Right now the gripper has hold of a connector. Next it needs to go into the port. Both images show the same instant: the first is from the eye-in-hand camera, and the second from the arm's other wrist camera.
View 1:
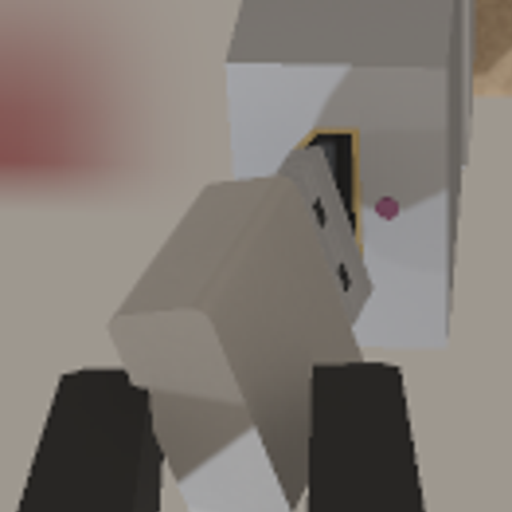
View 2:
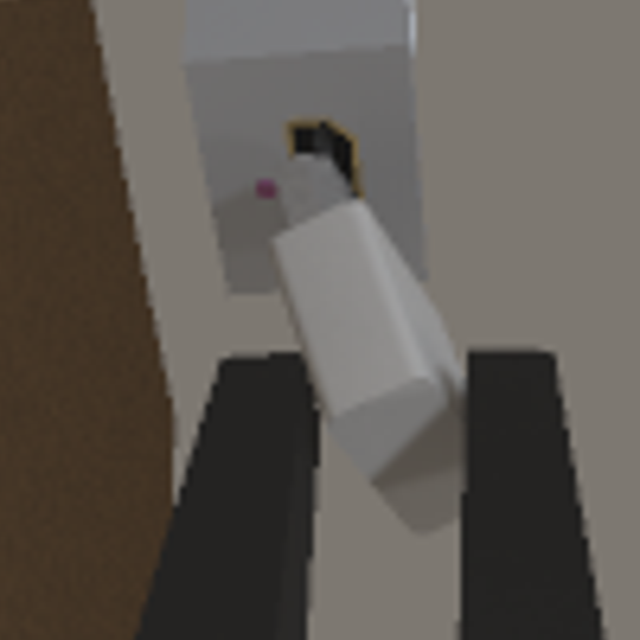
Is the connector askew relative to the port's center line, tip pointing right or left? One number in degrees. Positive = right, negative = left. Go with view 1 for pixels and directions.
13
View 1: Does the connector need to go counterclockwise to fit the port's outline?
No
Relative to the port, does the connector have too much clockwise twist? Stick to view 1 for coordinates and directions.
No.
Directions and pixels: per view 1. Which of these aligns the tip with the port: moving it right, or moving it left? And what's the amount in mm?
0.0 mm
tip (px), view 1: [324, 219]
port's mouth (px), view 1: [326, 205]
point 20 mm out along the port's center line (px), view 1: [300, 355]
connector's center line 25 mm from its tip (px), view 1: [213, 402]
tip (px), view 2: [327, 201]
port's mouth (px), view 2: [327, 182]
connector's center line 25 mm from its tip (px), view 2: [412, 436]
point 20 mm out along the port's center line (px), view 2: [333, 370]
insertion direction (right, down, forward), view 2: [-0.12, -0.74, 0.66]
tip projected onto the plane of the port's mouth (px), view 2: [326, 182]
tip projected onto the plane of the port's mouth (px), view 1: [327, 204]
